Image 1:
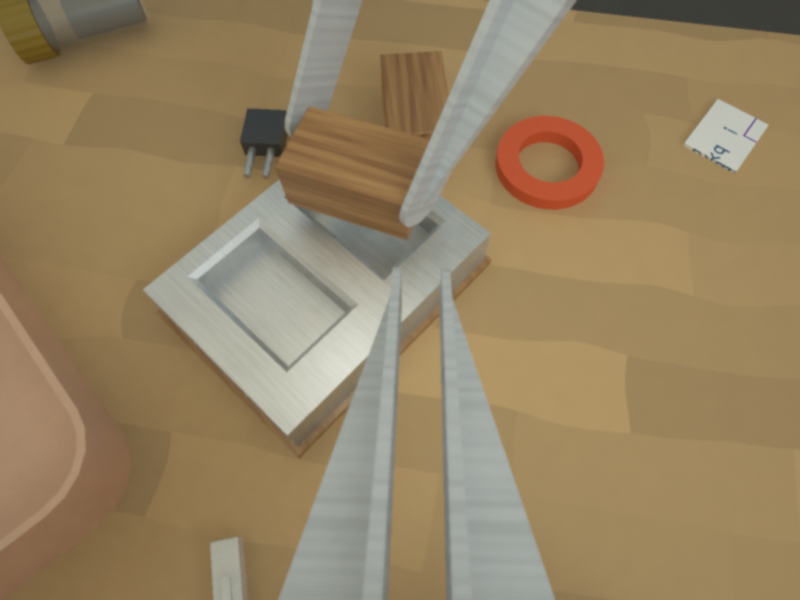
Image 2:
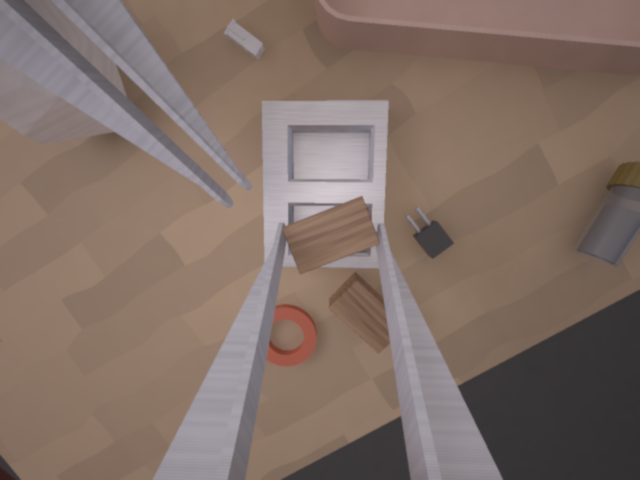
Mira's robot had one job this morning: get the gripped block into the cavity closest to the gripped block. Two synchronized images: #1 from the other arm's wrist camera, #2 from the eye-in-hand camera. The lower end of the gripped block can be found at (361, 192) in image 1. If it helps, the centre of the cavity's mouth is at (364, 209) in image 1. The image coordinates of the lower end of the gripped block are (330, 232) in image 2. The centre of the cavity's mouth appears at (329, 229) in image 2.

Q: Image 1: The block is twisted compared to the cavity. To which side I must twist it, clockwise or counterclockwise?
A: Clockwise

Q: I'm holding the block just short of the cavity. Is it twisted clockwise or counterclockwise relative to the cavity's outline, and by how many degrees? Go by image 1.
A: Counterclockwise, 22 degrees.

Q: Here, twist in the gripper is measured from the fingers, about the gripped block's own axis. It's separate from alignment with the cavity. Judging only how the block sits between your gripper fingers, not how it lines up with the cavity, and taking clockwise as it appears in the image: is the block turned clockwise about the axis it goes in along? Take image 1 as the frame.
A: No

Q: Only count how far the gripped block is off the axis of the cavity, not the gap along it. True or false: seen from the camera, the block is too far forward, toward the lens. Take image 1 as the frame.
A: False

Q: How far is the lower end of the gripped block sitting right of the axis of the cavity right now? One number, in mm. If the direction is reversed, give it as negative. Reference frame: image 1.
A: -0.3
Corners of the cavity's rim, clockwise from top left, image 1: (291, 197), (346, 151), (438, 221), (383, 273)
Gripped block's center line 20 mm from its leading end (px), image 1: (355, 156)
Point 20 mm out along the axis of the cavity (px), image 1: (360, 175)
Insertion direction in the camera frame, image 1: [0.00, 0.43, 0.90]
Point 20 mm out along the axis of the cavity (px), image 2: (328, 233)
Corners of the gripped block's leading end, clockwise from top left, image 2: (288, 225), (358, 198), (373, 238), (304, 265)
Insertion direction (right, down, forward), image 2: [0.05, -0.14, 0.99]
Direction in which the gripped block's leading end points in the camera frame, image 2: [0.04, -0.11, 0.99]
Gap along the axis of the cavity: 9.3 mm
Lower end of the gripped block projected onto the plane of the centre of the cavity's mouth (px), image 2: (330, 230)
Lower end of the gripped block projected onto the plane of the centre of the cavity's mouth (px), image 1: (363, 207)
